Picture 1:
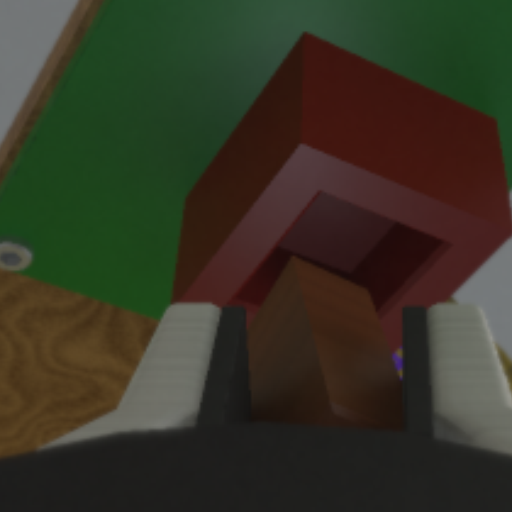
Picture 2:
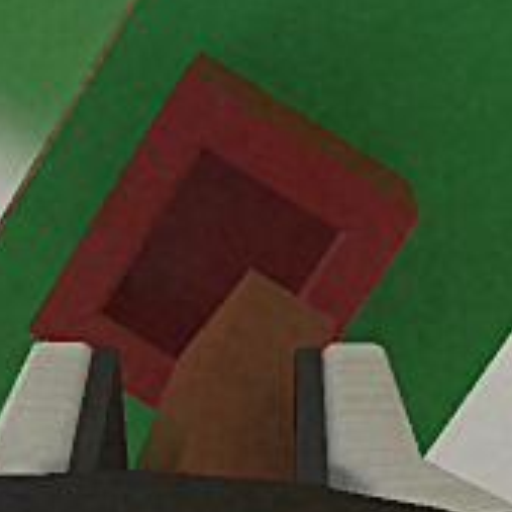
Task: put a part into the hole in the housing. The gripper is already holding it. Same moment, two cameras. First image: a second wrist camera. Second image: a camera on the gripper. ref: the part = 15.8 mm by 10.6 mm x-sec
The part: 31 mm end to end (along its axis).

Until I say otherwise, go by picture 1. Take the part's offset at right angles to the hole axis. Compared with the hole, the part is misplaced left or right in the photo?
Left
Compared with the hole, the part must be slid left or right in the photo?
Right
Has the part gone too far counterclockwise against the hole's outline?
No
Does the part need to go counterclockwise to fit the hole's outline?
Yes
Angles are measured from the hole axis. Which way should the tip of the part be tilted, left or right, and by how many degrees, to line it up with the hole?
Right, 8 degrees
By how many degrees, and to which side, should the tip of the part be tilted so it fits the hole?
8° to the right
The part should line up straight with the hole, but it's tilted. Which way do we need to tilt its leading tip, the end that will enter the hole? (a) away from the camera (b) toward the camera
b
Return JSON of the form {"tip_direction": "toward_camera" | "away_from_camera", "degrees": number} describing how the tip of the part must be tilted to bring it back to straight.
{"tip_direction": "toward_camera", "degrees": 21}
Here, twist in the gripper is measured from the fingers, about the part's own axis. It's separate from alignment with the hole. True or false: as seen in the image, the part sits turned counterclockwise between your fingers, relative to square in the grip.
False
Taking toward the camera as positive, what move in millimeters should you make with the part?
-4 mm
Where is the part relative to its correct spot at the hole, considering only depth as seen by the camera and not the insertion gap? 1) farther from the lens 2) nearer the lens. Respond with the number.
2
